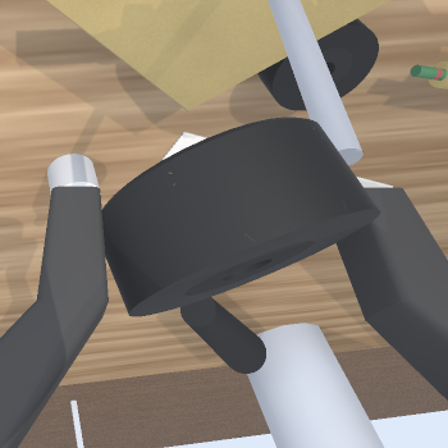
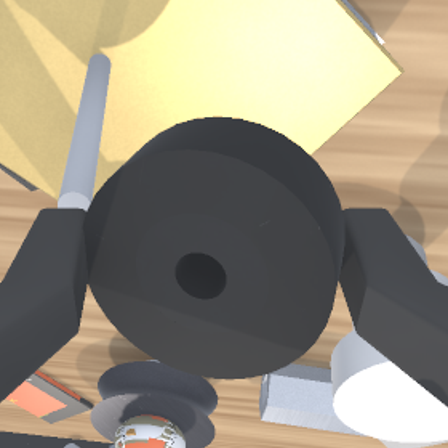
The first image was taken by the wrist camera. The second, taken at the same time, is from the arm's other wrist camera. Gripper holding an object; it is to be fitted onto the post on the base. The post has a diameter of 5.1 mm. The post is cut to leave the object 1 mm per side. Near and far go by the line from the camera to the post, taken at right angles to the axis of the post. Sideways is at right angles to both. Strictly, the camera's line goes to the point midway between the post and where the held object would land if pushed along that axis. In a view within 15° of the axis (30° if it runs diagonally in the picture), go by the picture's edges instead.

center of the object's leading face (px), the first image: (201, 184)
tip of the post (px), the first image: (344, 158)
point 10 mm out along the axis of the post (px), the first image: (365, 215)
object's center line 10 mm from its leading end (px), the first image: (234, 246)
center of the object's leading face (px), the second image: (226, 229)
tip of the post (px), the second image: (74, 206)
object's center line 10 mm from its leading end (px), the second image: (207, 263)
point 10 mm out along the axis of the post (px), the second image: (67, 245)
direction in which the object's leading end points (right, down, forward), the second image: [0.32, -0.51, 0.80]
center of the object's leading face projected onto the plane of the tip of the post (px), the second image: (222, 207)
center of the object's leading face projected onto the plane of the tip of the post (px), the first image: (195, 151)
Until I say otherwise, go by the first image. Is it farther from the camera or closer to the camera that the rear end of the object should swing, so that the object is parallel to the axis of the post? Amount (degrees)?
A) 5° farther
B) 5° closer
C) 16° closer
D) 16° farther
C
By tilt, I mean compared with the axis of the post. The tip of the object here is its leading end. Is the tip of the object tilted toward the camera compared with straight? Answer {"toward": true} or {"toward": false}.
{"toward": true}
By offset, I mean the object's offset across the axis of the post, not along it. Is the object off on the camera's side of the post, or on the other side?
the camera's side
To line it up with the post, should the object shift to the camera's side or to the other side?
the other side
